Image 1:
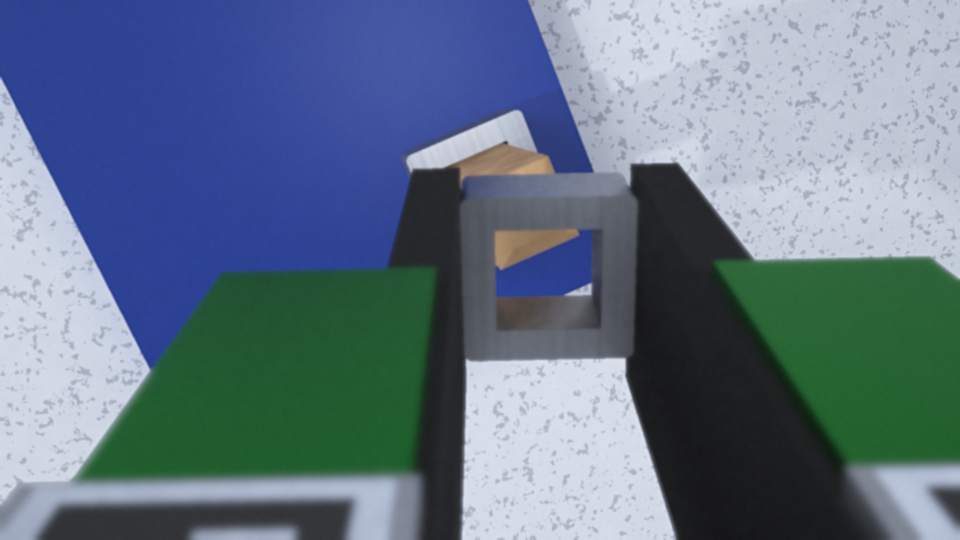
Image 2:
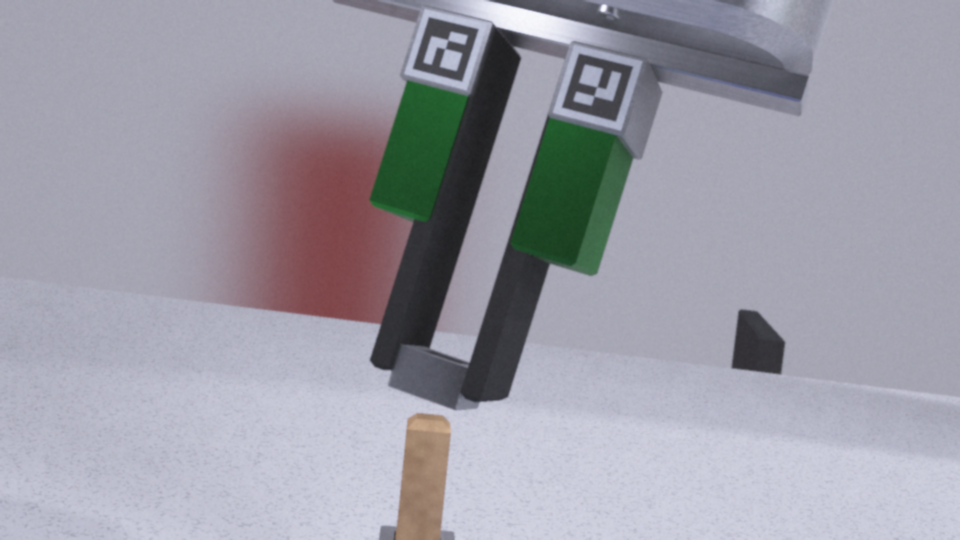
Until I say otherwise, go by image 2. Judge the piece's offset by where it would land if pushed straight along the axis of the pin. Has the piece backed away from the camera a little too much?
Yes
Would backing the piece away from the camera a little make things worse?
Yes
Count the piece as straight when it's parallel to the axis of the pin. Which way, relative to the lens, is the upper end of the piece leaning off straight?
Away from the lens
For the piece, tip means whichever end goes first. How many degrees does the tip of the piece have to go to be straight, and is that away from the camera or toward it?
6°, away from the camera
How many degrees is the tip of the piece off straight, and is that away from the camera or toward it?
6°, toward the camera
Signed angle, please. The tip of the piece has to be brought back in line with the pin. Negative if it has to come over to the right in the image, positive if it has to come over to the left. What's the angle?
-12°
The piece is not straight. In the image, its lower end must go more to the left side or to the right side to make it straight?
right
